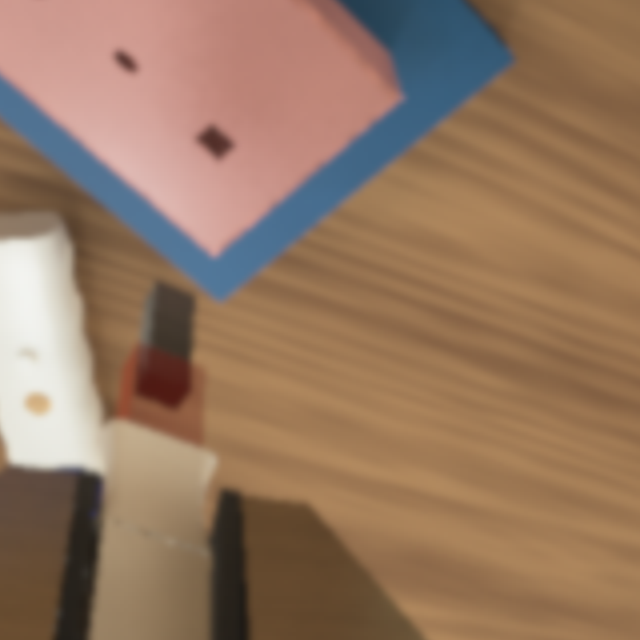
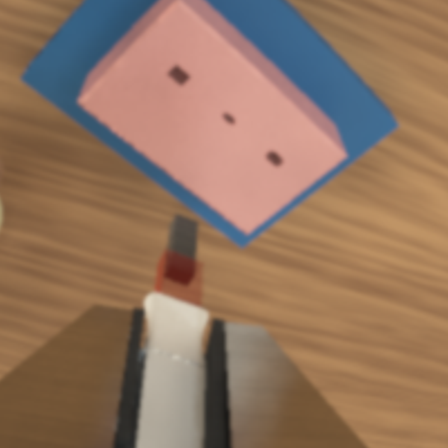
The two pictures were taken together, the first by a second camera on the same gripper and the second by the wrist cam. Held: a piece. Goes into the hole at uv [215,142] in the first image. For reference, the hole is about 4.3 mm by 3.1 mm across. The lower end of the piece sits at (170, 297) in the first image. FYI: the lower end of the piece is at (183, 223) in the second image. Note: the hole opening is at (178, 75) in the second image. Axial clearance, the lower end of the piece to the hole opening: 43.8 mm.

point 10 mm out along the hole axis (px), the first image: (211, 178)
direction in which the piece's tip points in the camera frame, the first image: [0.00, -0.59, 0.81]
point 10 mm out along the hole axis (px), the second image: (177, 96)
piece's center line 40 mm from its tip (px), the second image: (167, 441)
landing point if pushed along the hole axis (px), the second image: (187, 98)
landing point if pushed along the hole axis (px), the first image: (200, 100)

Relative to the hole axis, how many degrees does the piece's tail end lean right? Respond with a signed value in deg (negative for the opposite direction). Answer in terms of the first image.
+2

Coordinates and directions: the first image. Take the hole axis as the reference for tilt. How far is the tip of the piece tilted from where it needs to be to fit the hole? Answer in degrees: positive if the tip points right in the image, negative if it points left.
-2°

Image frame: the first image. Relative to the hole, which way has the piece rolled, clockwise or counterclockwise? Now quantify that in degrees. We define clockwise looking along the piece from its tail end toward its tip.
Hard to tell from this view: somewhere between 5° clockwise and 28° counterclockwise. I'd look again from closer, or from another side.

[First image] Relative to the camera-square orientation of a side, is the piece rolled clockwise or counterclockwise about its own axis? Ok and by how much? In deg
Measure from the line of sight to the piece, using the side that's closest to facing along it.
Unclear from this view: probably between 26° clockwise and 9° counterclockwise. A closer look or another angle would help.

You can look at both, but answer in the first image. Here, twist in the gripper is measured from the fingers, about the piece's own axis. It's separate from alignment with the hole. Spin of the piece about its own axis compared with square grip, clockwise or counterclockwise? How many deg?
Can't tell exactly from this view: somewhere between 33° clockwise and 0°. A closer look or another angle would help.

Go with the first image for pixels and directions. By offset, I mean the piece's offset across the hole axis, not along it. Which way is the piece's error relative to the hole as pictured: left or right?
Left

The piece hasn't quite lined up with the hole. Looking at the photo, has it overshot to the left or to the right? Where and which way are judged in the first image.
It has overshot to the left.

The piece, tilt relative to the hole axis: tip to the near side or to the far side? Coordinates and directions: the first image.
near side

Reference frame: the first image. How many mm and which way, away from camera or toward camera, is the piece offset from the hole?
5.3 mm toward the camera.

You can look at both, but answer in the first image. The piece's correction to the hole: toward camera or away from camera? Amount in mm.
Away from camera, 5.3 mm.

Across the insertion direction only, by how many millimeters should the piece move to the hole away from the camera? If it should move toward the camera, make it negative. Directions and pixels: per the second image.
-5.4 mm

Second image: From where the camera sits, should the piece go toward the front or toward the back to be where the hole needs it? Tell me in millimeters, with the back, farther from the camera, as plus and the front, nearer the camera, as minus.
-5.4 mm

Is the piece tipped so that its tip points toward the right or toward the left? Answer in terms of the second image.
Its tip points toward the right.

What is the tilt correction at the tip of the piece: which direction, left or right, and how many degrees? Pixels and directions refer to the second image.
Left, 2°
